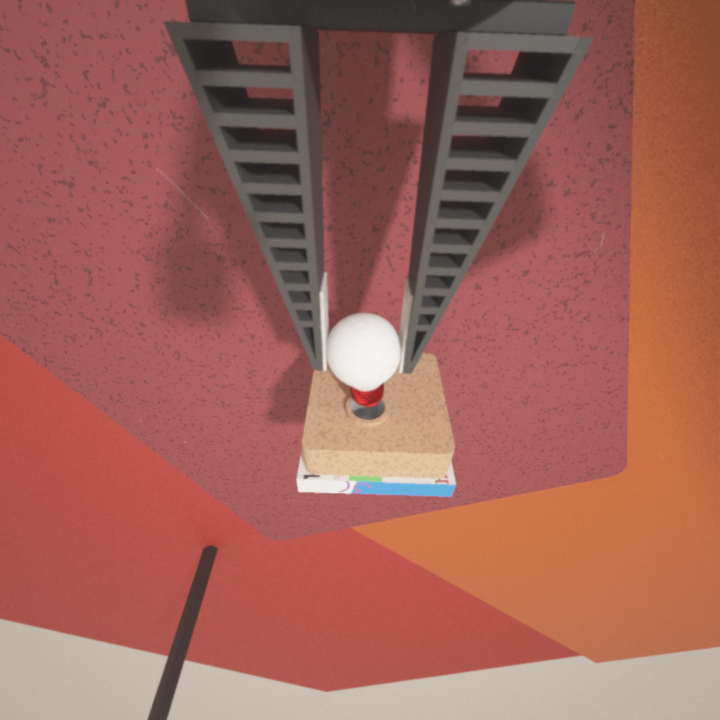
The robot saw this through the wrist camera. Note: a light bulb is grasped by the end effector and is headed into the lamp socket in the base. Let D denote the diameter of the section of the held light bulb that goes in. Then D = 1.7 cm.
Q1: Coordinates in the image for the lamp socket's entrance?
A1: (367, 406)

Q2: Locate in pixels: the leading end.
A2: (367, 392)

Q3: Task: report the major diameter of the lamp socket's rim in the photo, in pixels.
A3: 35

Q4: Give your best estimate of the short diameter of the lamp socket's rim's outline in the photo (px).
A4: 26

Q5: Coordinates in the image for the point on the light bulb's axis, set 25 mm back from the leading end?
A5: (365, 365)

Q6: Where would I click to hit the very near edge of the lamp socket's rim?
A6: (366, 419)

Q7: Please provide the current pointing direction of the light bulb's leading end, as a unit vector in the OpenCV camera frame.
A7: [0.06, 0.56, 0.82]

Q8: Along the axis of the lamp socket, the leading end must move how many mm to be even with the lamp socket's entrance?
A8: 5.3 mm

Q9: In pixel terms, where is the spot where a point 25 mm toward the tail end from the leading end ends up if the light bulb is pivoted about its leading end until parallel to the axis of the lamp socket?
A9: (369, 354)

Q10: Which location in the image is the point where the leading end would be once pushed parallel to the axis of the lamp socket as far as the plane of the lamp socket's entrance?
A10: (367, 400)

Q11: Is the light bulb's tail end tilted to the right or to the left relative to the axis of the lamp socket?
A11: left

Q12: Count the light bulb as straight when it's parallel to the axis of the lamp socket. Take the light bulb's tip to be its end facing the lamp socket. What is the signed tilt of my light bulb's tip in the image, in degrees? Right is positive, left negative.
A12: 4°

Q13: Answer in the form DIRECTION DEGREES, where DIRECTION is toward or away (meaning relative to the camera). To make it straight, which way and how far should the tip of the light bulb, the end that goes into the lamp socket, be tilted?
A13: toward 16

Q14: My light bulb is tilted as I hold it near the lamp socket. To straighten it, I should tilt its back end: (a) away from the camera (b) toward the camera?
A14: a

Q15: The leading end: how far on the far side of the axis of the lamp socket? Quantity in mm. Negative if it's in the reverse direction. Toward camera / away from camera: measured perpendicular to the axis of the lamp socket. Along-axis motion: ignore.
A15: 4.4

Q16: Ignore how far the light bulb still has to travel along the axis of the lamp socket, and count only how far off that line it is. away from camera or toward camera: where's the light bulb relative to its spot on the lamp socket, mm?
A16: away from camera, 4.4 mm
